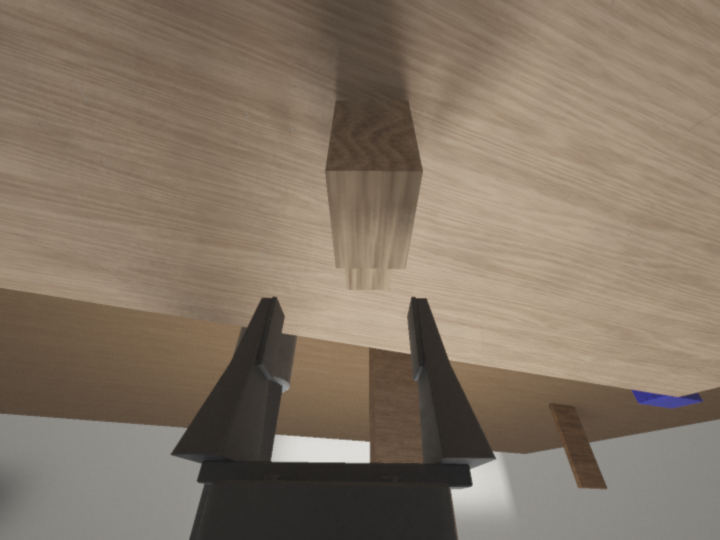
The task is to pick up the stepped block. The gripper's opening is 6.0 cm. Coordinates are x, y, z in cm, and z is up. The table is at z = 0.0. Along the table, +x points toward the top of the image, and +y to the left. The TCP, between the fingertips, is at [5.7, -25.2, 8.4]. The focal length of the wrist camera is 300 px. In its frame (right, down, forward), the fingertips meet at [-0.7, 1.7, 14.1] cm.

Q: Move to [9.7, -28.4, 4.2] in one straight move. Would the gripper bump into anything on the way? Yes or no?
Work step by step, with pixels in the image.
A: Path of the gripper's tip: [344, 306] to [417, 180]
Height above the table: 8.4 cm to 4.2 cm
After 5.0 cm, a finger hits the stepped block at [333, 239].
Answer: Yes

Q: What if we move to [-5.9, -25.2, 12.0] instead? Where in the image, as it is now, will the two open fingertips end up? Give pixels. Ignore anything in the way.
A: [306, 438] and [392, 439]

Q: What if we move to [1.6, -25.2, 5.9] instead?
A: [301, 306] and [396, 307]
